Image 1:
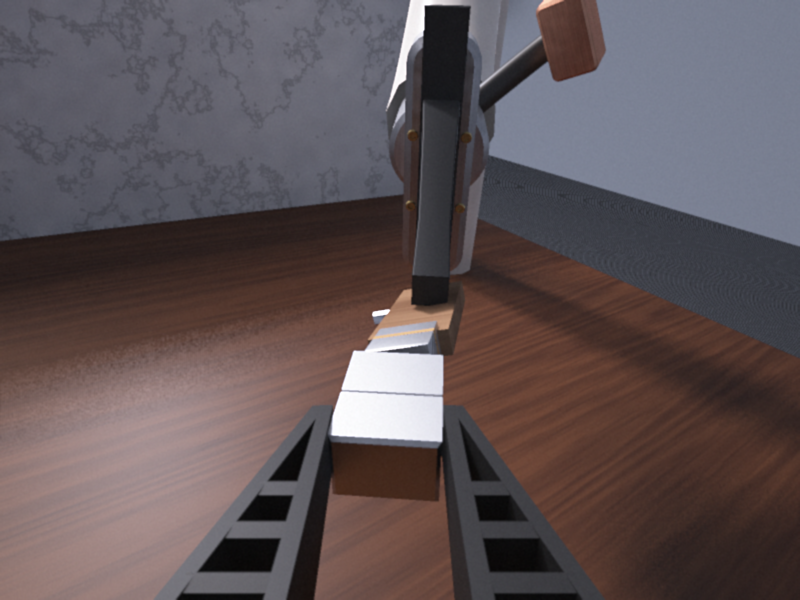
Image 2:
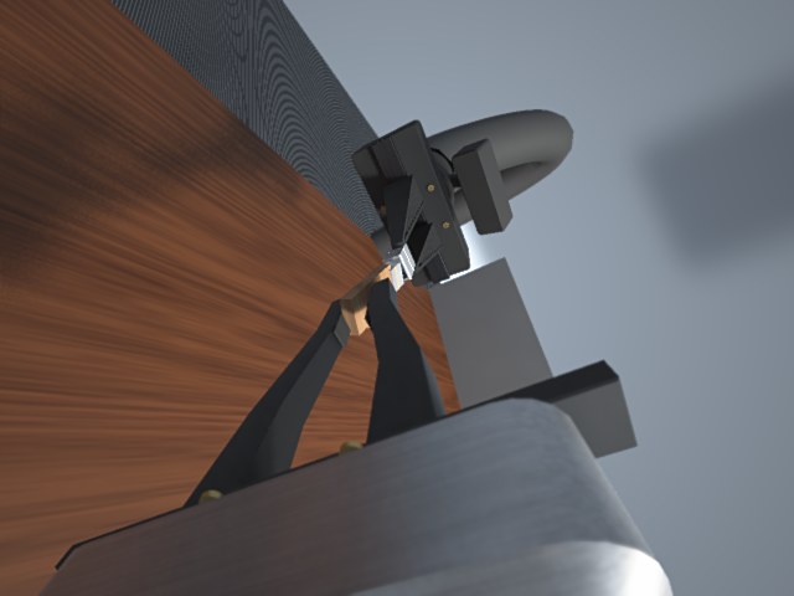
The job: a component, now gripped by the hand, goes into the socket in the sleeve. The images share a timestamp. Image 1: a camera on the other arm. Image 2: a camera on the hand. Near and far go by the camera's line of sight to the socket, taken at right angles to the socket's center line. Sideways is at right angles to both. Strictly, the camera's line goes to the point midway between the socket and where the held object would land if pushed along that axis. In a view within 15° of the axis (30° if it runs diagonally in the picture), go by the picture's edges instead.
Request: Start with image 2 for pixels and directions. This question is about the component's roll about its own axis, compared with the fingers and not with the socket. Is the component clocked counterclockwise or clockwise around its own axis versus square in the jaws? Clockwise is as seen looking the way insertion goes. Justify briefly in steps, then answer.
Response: Across its tip, its midline runs from (393, 262) to (397, 282)
Square in the fingers, that would run from (390, 263) to (399, 282)
So it's rolled about 17° clockwise
Answer: Clockwise

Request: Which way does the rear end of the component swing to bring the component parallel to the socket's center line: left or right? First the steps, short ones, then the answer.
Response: Tip at (395, 272)
50 mm back along its center line: (357, 310)
If it were straight, that would be at (378, 314)
The difference has a component of 21.3 px left
At about 2.1 px/mm, that's 21.3 / 2.1 = 10.1 mm
Its rear end leans asin(10.1 / 50) = 12° that way, so its tip points right
Answer: Right

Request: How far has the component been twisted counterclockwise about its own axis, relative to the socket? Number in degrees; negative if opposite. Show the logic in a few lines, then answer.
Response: Across its tip, its midline runs from (393, 262) to (397, 282)
Matched to the socket, that would run from (391, 263) to (399, 282)
So it's rolled about 14° clockwise
Answer: -14
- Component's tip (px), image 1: (400, 367)
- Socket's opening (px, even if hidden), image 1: (398, 378)
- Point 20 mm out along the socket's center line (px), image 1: (406, 327)
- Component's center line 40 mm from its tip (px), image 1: (426, 311)
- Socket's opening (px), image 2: (396, 270)
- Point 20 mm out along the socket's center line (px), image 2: (390, 284)
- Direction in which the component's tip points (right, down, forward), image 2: [0.36, -0.42, 0.83]
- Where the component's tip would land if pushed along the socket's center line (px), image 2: (396, 270)
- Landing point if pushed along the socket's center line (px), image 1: (398, 378)

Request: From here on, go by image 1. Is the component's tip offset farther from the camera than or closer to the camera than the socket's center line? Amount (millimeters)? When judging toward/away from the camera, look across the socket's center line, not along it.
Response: 0.0 mm
